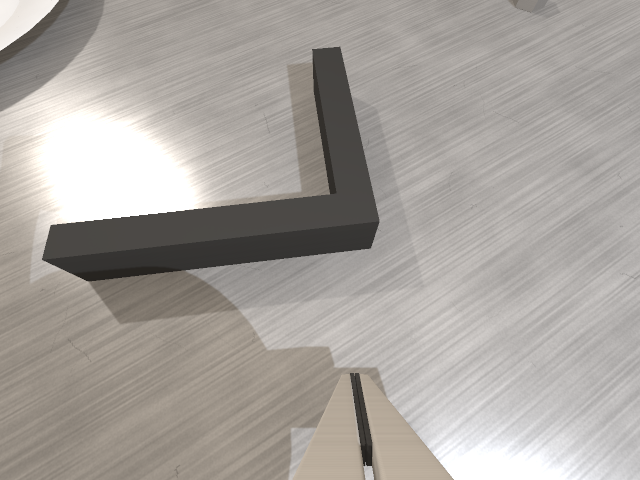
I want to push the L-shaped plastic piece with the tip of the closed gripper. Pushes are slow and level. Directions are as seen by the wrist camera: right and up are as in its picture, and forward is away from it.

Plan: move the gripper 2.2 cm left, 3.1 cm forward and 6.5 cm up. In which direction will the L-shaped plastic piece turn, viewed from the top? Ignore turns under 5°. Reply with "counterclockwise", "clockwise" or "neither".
counterclockwise

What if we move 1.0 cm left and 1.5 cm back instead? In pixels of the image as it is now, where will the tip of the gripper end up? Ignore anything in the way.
(325, 404)
